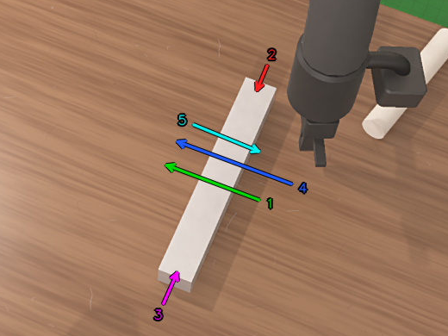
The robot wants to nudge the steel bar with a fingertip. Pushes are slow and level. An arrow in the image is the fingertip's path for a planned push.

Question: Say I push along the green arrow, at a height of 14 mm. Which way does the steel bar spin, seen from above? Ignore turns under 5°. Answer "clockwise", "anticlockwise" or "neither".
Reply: clockwise
